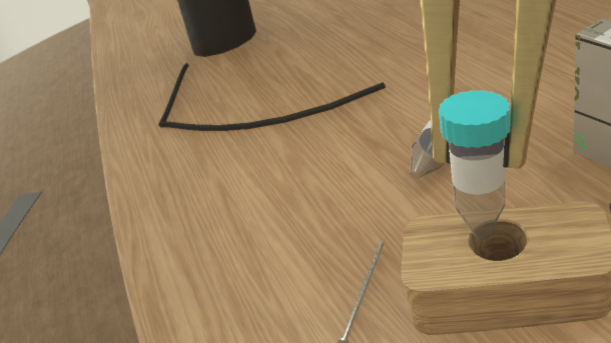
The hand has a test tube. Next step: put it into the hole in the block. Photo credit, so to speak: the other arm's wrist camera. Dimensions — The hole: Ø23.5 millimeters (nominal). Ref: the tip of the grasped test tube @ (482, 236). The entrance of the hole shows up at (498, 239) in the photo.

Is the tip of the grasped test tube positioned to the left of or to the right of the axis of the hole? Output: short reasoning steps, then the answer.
Tip at (482, 236), hole at (498, 239)
Gap along the axis ≈ 0.3 mm
Pushed straight in, it lands at (482, 237)
Its miss has a component of 15.9 px left
Scale that way ≈ 2.42 px/mm
Offset = 15.9 / 2.42 = 6.6 mm
Answer: left

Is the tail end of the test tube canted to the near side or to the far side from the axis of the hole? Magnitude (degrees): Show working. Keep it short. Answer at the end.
If it were straight, the test tube would be seen about 46° from end-on
It's seen about 48° from end-on
Its tail end leans 48 - 46 = 2° to the far side, so its tip points to the near side
Answer: far side, 2°

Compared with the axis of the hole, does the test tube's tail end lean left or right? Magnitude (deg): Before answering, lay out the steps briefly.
Tip at (482, 236)
50 mm back along its center line: (475, 134)
If it were straight, that would be at (471, 136)
The difference has a component of 4.1 px right
At about 2.77 px/mm, that's 4.1 / 2.77 = 1.5 mm
Its tail end leans asin(1.5 / 50) = 2° that way, so its tip points left
Answer: right, 2°

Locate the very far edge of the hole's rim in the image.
(496, 220)

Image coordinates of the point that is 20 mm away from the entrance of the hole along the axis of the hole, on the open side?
(495, 202)

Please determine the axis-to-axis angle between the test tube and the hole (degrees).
2°
